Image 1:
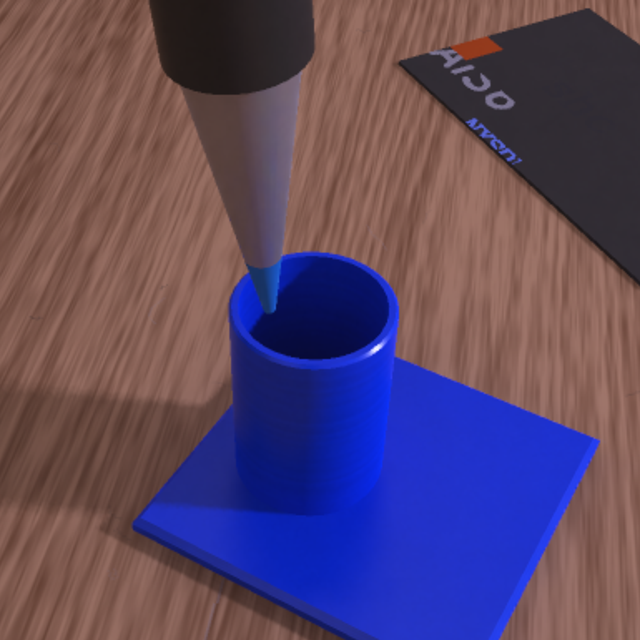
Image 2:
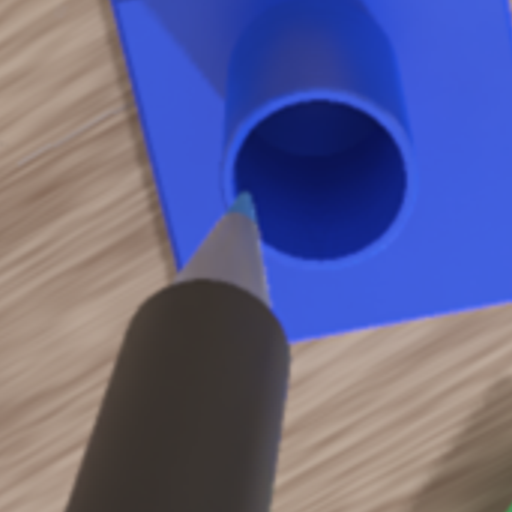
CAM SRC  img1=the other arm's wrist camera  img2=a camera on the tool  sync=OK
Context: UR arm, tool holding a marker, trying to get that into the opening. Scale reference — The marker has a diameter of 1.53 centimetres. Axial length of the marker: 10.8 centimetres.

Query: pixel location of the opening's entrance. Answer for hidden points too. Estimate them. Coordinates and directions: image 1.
(313, 305)

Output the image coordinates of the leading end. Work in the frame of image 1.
(269, 308)

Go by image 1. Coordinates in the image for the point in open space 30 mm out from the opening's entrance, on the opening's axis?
(320, 105)

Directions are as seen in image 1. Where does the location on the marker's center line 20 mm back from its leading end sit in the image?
(253, 179)

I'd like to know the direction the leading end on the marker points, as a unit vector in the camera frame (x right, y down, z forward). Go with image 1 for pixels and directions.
[0.07, 0.64, 0.76]

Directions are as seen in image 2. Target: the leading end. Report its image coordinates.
(244, 199)

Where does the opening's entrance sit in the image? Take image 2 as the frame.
(319, 181)

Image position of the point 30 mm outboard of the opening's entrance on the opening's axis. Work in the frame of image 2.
(326, 313)

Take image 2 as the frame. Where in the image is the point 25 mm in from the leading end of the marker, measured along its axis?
(219, 302)

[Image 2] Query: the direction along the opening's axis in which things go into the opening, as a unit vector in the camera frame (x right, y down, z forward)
[0.02, -0.26, 0.97]

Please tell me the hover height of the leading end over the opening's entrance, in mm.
5.0

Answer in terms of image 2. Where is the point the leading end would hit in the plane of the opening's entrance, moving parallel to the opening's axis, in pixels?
(245, 180)

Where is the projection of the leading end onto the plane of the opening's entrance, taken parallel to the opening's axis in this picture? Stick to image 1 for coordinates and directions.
(269, 337)

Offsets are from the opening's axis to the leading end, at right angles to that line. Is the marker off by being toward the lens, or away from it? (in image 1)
Toward the lens, 6.1 mm.

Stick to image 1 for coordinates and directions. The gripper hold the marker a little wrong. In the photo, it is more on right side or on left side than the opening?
Left side

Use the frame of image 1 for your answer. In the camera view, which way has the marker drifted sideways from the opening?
To the left

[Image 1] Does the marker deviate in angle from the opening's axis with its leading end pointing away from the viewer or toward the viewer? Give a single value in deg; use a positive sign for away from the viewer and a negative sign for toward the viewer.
2

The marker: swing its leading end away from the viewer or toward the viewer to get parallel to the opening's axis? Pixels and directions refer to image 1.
toward

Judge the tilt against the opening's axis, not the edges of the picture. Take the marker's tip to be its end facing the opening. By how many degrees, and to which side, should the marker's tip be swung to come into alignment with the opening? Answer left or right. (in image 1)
5 degrees, left

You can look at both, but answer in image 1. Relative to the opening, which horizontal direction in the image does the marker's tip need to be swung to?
Left
